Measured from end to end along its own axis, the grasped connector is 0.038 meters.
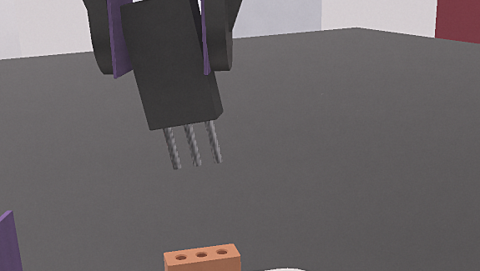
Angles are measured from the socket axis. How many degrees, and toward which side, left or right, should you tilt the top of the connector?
11 degrees, right
